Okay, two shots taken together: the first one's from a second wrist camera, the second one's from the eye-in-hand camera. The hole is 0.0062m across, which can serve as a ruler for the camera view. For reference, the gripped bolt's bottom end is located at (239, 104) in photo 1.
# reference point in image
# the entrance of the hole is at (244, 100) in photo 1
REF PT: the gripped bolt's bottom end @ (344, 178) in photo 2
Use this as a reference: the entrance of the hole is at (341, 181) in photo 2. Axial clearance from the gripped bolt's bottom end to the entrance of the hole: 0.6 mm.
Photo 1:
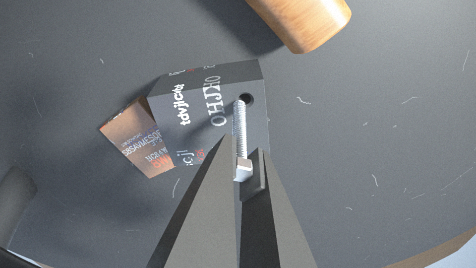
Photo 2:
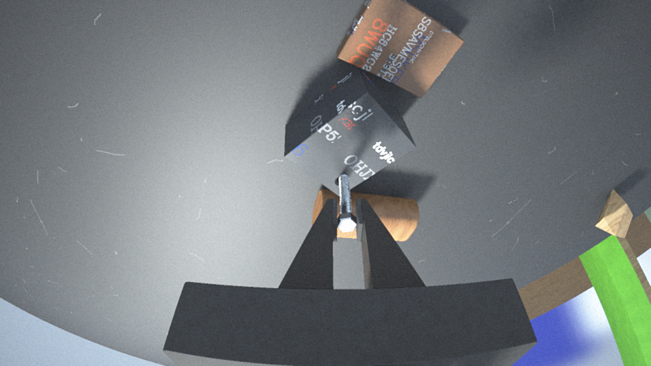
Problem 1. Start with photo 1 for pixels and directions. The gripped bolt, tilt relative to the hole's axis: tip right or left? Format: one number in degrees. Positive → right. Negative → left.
1

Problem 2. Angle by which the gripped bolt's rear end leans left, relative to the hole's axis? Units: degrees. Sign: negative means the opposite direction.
1

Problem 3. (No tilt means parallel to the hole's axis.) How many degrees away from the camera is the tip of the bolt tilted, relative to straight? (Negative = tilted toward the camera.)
-10°

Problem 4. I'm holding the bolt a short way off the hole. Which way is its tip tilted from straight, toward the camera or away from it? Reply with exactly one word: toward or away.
toward

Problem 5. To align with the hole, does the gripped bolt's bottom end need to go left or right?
Right

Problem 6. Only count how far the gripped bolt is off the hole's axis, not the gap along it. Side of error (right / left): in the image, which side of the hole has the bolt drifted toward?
Left
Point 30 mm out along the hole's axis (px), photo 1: (247, 139)
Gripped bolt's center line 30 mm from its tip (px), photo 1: (239, 154)
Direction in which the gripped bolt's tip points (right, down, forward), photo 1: [0.00, -0.73, 0.69]
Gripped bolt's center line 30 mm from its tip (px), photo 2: (346, 212)
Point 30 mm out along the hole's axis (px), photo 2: (347, 220)
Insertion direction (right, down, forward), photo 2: [-0.07, -0.71, 0.70]
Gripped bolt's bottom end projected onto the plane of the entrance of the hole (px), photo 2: (343, 177)
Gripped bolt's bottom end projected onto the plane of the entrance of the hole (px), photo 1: (239, 104)

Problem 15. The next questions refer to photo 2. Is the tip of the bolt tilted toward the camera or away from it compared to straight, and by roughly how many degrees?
Away from the camera, 9°

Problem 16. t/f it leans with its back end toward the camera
true

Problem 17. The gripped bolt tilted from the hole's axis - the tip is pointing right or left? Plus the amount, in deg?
Right, 3 degrees

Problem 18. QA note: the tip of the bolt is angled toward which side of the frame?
Right
